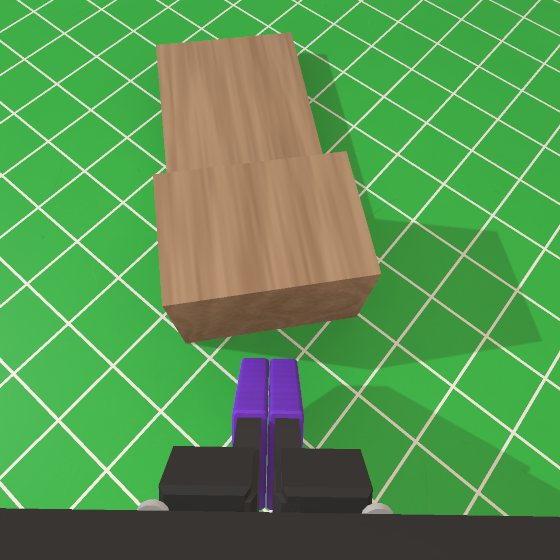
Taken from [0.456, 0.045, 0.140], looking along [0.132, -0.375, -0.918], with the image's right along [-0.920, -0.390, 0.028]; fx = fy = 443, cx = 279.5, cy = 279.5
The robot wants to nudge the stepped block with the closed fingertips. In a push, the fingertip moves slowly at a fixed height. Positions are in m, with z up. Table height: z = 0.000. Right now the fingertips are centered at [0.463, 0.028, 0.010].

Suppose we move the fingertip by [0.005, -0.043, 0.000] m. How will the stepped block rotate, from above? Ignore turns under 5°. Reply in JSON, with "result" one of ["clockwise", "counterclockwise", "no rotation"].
{"result": "counterclockwise"}

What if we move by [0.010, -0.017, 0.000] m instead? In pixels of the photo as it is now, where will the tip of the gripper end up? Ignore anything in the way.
[261, 334]

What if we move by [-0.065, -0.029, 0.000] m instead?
[510, 394]
